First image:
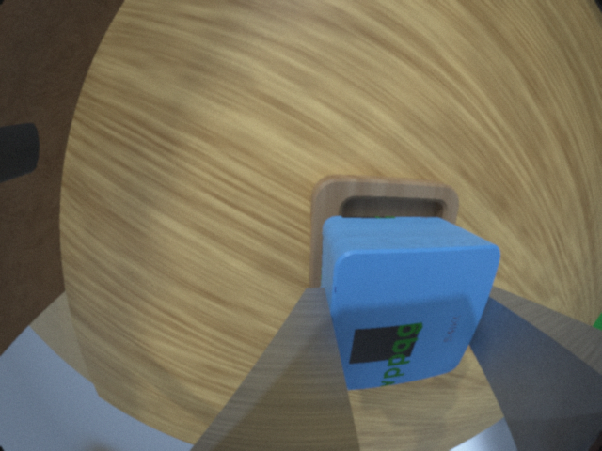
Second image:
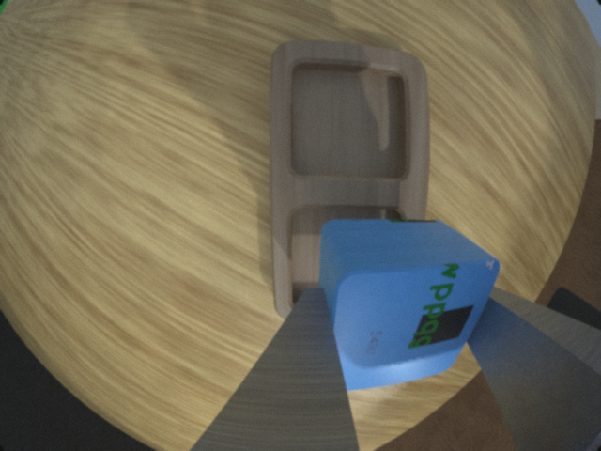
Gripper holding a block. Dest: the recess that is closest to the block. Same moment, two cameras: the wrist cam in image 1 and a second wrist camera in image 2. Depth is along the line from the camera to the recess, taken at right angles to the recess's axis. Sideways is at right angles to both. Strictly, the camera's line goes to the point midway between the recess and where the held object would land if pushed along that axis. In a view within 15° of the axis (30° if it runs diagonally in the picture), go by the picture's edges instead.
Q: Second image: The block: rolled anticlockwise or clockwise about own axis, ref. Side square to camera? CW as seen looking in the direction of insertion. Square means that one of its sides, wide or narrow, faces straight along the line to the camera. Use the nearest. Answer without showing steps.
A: Clockwise

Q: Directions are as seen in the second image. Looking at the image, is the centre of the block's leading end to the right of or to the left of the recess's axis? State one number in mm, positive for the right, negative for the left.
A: 10.8

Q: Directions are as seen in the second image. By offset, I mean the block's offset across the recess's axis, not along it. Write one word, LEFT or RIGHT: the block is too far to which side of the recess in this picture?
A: RIGHT

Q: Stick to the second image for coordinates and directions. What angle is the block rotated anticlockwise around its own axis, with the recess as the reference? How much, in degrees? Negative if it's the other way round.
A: 0

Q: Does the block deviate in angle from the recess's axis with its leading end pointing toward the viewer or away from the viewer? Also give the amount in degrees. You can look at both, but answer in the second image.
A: Toward, 5 degrees

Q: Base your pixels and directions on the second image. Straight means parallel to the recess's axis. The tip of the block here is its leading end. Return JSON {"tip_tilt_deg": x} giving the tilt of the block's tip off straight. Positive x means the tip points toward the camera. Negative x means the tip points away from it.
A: {"tip_tilt_deg": 5}
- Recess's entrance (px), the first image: [392, 253]
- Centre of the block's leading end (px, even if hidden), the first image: [382, 277]
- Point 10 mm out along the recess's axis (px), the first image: [398, 263]
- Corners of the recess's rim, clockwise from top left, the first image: [343, 199], [447, 203], [424, 293], [335, 299]
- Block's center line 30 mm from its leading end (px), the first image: [407, 317]
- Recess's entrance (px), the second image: [347, 263]
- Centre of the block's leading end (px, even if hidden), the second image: [380, 278]
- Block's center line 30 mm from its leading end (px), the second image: [405, 323]
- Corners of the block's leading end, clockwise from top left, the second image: [323, 220], [444, 220], [417, 316], [317, 326]
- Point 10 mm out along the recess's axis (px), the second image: [350, 272]
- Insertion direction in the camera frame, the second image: [0.00, -0.25, 0.97]
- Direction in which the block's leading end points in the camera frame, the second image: [-0.01, -0.35, 0.94]
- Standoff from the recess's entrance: 20.5 mm
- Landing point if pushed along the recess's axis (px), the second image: [368, 261]
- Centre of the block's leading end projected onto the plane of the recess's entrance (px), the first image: [371, 256]

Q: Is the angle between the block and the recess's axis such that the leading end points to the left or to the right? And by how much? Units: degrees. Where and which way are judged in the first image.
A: Left, 3 degrees

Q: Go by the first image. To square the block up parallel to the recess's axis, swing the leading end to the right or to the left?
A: Right
